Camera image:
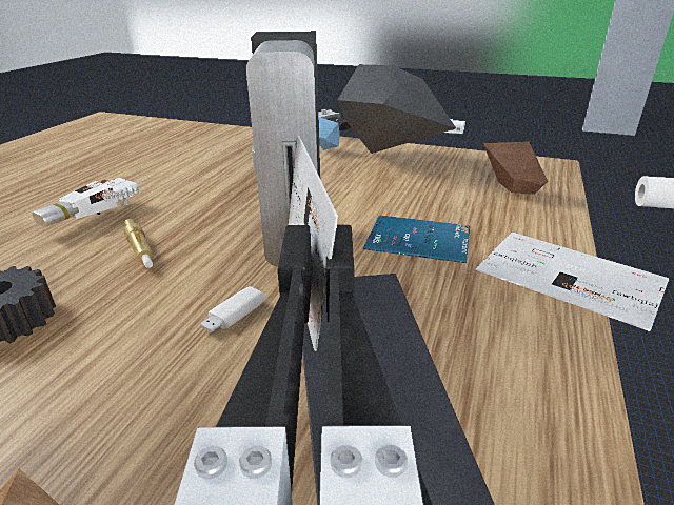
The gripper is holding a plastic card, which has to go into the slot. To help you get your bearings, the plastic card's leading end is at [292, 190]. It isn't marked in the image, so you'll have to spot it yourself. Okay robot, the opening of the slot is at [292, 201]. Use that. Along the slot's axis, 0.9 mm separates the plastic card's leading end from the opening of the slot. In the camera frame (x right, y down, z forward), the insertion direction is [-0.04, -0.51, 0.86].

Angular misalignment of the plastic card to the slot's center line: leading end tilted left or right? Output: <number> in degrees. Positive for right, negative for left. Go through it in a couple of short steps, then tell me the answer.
Leading end at [292, 190]
50 mm back along its center line: [308, 238]
If it were straight, that would be at [287, 240]
The difference has a component of 20.7 px right
At about 2.53 px/mm, that's 20.7 / 2.53 = 8.2 mm
Its tail end leans asin(8.2 / 50) = 9° that way, so its leading end points left
Answer: -9
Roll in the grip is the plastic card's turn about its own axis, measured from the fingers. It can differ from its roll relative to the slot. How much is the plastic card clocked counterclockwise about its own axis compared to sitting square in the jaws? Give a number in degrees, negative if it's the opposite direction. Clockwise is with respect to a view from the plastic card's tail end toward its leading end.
-9
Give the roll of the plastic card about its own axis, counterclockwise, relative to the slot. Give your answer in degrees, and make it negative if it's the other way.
-9
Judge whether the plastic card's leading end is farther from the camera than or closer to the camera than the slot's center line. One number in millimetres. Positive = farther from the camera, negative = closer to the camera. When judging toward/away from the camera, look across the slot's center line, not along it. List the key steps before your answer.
Leading end at [292, 190], slot at [292, 201]
Gap along the axis ≈ 0.9 mm
Pushed straight in, it lands at [292, 189]
Its miss has a component of 12.0 px closer to the camera
Scale that way ≈ 1.87 px/mm
Offset = 12.0 / 1.87 = 6.4 mm
Answer: -6.4
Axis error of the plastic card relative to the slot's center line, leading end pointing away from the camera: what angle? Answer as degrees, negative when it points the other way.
1
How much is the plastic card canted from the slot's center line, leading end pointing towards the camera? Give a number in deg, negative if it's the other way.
-1
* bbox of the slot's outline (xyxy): [287, 148, 297, 248]
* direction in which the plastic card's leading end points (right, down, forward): [-0.21, -0.50, 0.84]
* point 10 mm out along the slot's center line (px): [291, 210]
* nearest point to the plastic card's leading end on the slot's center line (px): [292, 202]
